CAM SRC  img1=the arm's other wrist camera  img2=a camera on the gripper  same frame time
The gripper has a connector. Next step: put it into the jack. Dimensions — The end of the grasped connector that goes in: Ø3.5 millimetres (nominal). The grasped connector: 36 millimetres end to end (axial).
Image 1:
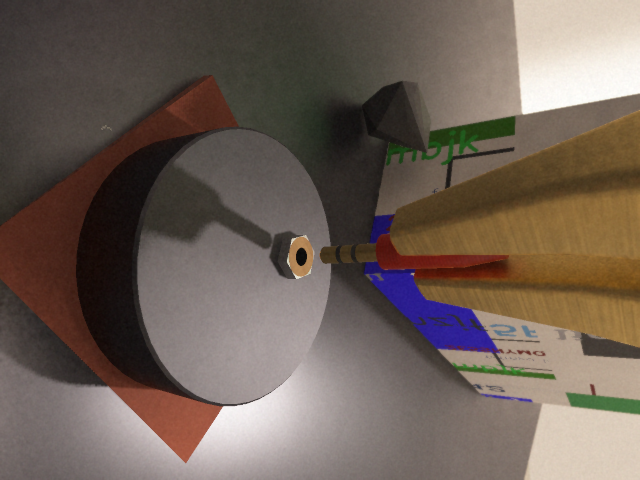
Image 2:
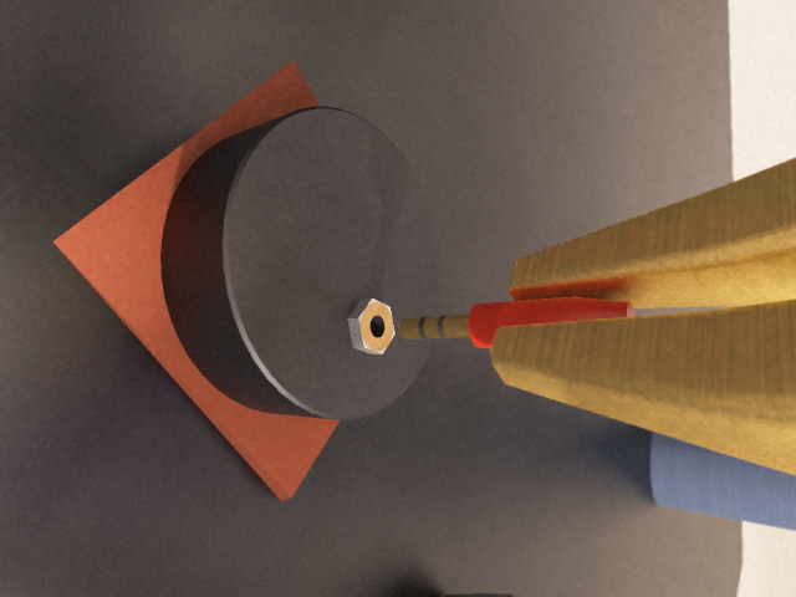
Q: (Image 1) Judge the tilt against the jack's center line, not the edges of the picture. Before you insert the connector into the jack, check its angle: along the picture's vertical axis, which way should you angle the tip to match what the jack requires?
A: Up

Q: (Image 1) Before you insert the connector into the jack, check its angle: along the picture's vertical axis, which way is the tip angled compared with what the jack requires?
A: Down
